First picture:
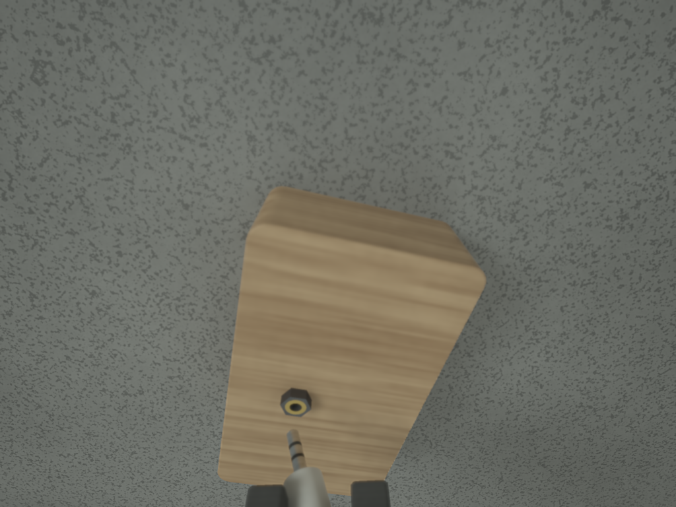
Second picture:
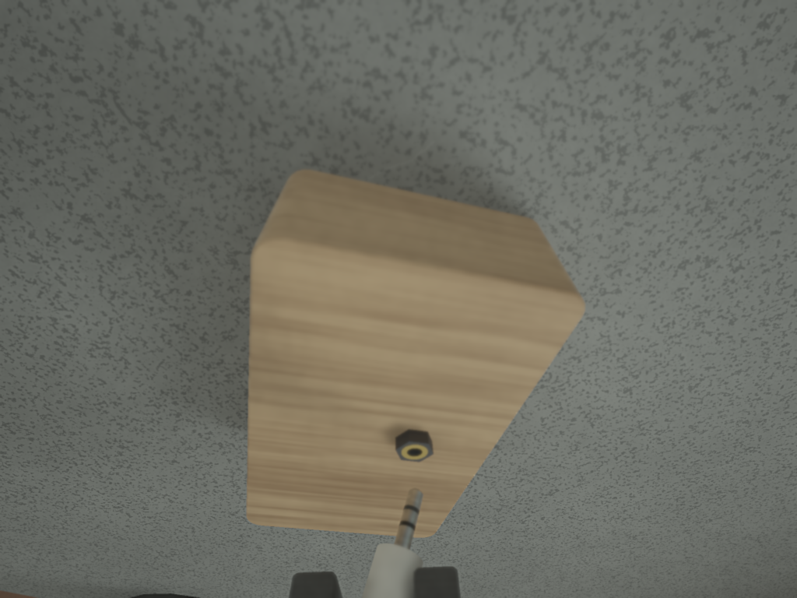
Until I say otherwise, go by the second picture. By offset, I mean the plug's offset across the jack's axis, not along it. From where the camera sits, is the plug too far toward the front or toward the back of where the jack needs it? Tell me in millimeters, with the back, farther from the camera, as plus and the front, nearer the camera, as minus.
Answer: +1 mm

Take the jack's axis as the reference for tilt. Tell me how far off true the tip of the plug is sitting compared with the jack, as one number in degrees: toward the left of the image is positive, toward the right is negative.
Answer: -18°

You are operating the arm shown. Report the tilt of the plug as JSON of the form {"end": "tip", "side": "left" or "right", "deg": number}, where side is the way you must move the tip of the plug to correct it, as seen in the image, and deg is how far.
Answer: {"end": "tip", "side": "left", "deg": 18}

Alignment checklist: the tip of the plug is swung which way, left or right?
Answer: right
